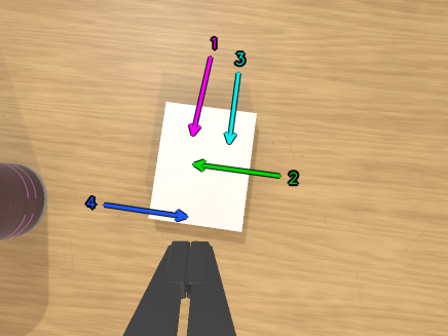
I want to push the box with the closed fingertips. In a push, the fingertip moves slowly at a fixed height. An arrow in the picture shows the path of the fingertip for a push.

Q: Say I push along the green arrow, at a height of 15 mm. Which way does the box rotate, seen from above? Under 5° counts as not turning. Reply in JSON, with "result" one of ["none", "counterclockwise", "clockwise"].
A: {"result": "none"}
